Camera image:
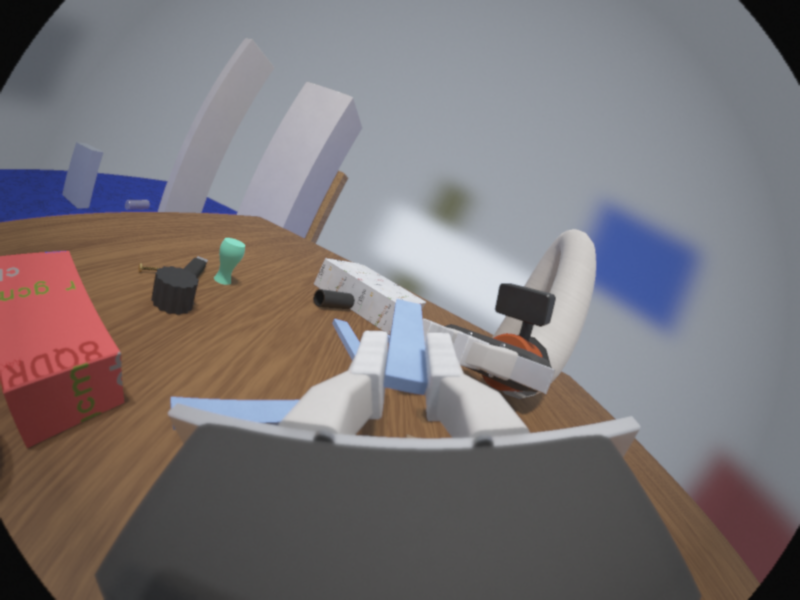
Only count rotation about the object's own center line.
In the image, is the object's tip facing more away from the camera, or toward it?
Away
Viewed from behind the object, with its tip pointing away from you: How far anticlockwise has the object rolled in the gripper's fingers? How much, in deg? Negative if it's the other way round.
-12.1
